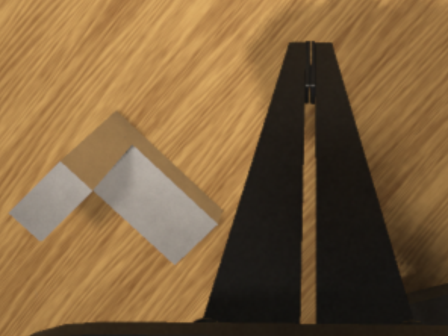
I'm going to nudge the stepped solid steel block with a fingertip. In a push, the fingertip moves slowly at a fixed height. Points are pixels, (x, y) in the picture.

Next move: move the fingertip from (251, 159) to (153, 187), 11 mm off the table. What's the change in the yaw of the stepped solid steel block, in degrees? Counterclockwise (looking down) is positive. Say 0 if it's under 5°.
-28
